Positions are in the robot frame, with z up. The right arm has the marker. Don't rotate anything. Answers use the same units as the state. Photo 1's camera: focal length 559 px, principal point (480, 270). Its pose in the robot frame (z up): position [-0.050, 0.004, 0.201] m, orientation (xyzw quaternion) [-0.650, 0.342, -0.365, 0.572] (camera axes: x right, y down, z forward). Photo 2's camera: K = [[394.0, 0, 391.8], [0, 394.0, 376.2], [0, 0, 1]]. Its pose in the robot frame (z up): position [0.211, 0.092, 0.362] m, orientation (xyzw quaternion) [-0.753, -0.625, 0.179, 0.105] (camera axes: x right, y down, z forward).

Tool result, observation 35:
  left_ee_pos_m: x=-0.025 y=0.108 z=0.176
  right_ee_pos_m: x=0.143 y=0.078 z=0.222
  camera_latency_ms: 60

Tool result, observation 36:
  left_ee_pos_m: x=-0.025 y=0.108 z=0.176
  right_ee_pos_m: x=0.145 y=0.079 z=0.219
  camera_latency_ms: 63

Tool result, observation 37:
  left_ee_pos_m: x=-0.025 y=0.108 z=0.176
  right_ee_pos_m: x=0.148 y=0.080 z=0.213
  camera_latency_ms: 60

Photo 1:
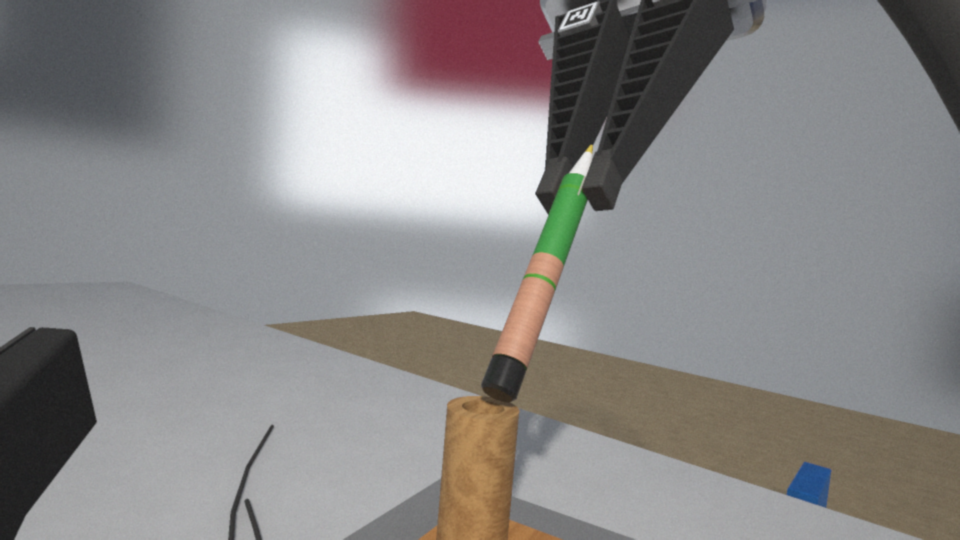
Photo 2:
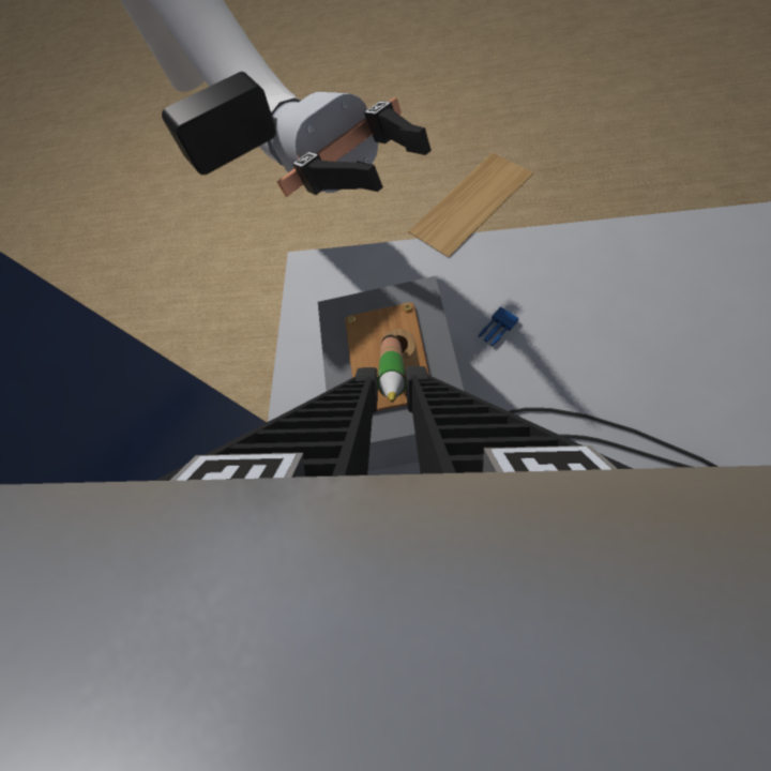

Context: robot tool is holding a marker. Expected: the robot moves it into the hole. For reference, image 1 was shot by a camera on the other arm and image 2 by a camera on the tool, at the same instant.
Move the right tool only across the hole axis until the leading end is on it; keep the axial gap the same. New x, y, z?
x=0.147 y=0.084 z=0.213
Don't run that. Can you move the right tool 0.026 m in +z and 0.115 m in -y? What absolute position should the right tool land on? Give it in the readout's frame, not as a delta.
x=0.148 y=-0.035 z=0.239
